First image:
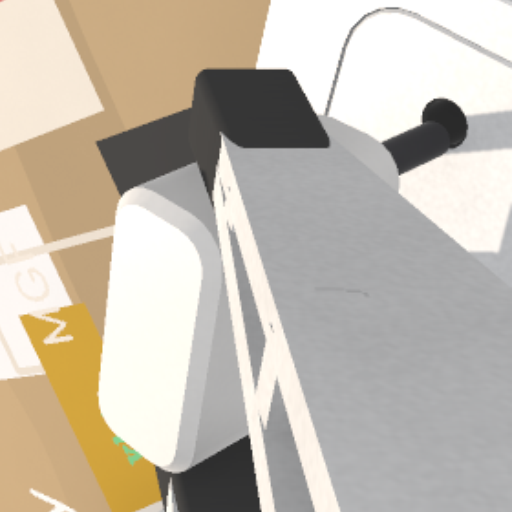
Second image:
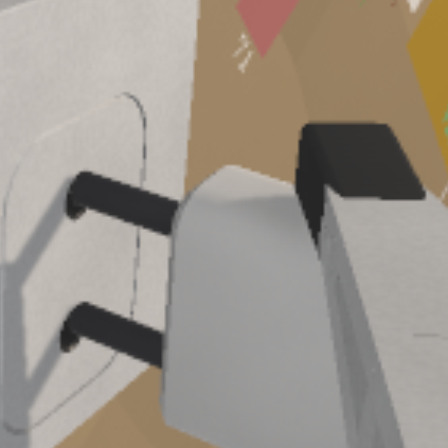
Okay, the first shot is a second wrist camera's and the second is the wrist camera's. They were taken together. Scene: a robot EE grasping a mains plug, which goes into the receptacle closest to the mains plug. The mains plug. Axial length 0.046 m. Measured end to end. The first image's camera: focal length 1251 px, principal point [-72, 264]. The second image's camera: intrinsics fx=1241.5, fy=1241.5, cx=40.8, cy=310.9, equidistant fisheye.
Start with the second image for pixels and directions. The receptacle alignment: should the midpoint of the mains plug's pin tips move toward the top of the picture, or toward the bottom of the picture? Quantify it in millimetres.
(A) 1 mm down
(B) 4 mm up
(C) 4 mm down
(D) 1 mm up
A
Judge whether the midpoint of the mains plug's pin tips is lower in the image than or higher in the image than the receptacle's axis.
higher
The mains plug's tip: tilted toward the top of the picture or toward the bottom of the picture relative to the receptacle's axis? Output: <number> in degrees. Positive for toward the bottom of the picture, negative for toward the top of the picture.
-2
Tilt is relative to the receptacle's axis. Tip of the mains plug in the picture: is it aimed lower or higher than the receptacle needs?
higher
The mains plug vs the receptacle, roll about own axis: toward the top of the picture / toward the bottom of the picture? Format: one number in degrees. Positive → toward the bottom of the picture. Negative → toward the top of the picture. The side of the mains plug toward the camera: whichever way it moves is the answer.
5
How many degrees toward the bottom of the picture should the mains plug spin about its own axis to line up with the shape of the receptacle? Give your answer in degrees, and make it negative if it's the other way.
-5
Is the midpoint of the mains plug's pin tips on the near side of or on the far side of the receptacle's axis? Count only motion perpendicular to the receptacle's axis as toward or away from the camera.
near side
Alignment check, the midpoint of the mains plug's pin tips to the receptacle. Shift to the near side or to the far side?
far side
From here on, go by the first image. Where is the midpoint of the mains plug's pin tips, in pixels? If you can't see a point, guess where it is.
[418, 205]
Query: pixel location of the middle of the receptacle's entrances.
[421, 188]
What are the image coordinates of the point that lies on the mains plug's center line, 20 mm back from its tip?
[311, 258]
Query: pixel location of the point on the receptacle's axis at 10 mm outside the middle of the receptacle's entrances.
[367, 214]
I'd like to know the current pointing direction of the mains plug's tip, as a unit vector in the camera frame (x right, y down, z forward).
[0.81, -0.33, 0.48]
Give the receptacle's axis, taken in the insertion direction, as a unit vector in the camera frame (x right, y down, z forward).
[0.83, -0.34, 0.45]
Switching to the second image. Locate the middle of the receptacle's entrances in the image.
[76, 264]
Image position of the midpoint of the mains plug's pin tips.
[77, 253]
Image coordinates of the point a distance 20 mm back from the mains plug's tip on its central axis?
[217, 305]
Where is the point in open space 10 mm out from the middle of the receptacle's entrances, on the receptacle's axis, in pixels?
[144, 287]
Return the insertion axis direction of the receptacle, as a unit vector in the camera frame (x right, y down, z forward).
[-0.83, -0.29, 0.48]
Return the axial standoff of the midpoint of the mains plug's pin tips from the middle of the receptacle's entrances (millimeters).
0
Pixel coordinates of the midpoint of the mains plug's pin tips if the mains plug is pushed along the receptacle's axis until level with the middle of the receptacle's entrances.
[74, 252]
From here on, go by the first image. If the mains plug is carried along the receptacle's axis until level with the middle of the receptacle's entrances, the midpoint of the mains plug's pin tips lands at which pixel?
[421, 204]
